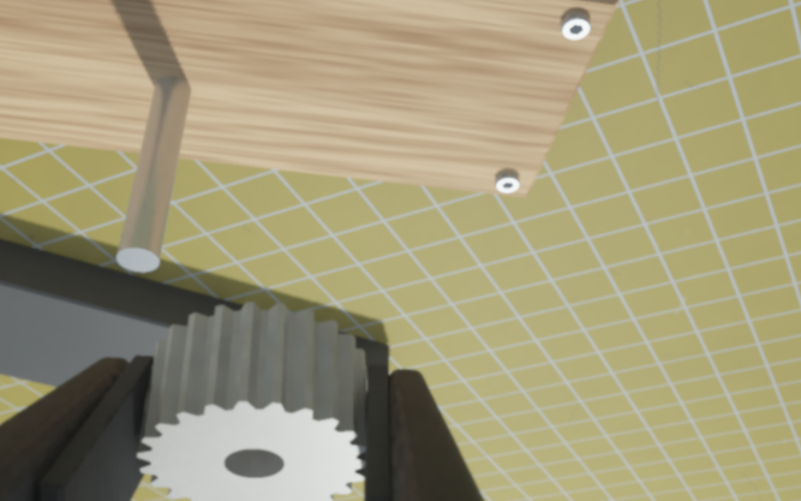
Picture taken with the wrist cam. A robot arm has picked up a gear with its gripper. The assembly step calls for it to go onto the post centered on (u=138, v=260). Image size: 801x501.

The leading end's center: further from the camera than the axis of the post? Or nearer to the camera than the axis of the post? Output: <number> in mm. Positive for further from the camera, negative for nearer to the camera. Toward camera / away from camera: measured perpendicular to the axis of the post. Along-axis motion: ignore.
-16.2

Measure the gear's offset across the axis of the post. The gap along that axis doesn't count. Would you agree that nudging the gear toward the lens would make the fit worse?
Yes

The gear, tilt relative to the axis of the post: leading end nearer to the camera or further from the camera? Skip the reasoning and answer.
further

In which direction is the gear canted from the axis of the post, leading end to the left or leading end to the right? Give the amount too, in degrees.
1° left

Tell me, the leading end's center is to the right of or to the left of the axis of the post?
right

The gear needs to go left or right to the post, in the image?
Left
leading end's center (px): (260, 366)
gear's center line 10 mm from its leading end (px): (255, 442)
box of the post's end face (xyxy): [116, 248, 159, 271]
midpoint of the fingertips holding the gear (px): (260, 411)
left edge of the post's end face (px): (116, 257)
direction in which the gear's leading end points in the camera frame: [-0.02, -0.69, 0.72]
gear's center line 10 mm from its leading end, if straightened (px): (252, 446)
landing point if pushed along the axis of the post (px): (275, 213)
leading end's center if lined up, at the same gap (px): (107, 407)
